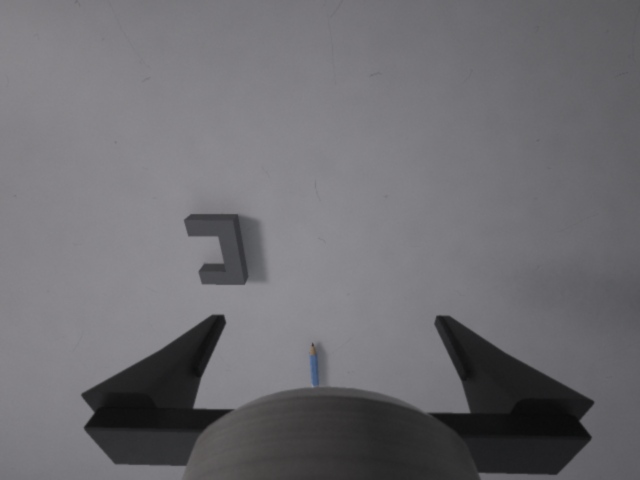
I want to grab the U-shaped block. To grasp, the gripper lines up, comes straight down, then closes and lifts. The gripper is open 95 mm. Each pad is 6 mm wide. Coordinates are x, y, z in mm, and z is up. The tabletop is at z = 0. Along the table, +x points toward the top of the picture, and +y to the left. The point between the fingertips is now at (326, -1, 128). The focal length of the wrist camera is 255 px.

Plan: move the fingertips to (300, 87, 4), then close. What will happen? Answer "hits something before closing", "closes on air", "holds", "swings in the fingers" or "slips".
holds

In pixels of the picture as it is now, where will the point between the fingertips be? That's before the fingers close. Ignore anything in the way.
(234, 237)

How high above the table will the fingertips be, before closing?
4 mm
